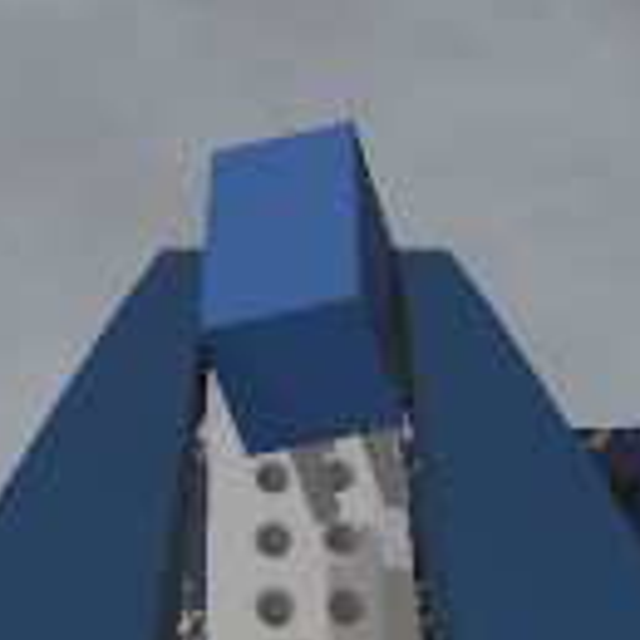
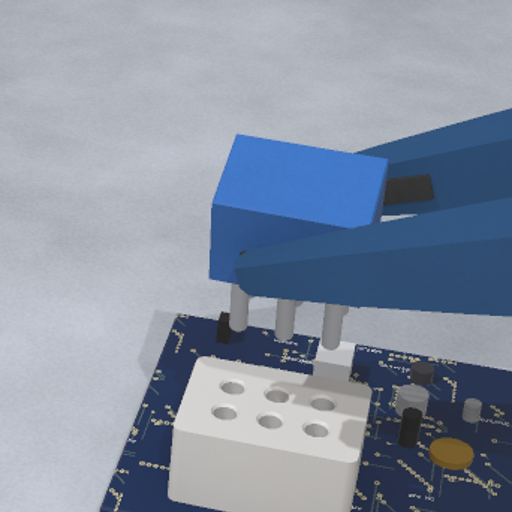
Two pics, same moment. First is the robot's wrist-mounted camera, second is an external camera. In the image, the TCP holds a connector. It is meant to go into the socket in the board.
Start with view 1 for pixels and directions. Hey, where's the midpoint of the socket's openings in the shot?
(308, 536)
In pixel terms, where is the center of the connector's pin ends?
(358, 436)
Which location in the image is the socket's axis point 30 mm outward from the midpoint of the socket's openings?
(308, 339)
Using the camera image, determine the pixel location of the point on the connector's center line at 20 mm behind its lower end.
(311, 306)
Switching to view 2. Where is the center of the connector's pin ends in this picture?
(288, 317)
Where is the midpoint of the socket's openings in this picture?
(274, 407)
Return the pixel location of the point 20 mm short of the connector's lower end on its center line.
(296, 236)
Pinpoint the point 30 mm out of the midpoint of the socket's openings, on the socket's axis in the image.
(292, 261)
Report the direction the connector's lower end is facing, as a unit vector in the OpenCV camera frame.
[0.08, 0.68, 0.73]
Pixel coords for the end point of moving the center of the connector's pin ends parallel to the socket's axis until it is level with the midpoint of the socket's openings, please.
(279, 389)
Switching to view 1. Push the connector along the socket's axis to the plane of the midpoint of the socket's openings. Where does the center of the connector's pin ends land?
(357, 535)
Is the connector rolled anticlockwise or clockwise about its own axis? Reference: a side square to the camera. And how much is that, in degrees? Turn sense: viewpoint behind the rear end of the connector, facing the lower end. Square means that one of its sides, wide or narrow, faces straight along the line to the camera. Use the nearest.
15° clockwise
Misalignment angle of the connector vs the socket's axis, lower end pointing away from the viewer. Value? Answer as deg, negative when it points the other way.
1
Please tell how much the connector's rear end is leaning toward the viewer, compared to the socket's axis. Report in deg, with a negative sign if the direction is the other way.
1
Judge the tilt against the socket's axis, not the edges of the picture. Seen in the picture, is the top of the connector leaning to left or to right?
left
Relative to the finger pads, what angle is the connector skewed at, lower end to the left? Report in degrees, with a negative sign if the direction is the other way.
-15
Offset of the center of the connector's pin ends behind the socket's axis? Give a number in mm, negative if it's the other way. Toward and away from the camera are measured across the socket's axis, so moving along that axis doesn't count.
0
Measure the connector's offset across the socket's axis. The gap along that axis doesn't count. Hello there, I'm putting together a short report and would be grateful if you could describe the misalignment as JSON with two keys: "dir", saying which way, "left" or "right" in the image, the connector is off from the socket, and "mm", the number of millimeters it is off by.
{"dir": "right", "mm": 6}
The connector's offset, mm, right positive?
6 mm
